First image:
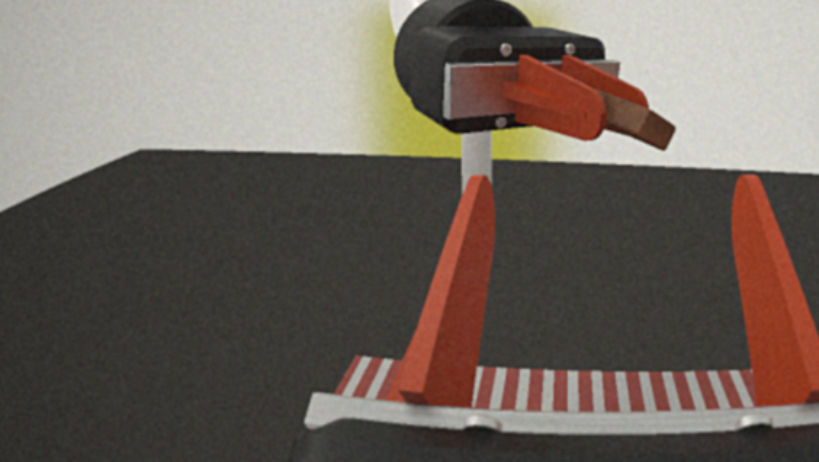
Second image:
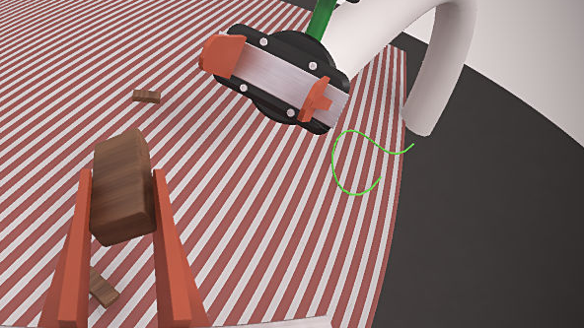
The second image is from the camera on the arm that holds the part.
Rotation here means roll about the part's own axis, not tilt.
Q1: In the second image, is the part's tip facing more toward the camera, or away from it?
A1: Away
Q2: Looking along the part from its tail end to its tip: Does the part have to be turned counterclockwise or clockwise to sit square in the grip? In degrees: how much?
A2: Clockwise, 27.1°
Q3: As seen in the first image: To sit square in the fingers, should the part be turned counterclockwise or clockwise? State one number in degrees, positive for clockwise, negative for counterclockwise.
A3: -27.1
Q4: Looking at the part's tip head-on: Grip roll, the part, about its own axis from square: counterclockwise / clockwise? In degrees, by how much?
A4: Clockwise, 27.1°
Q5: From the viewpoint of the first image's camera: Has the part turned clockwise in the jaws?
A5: Yes
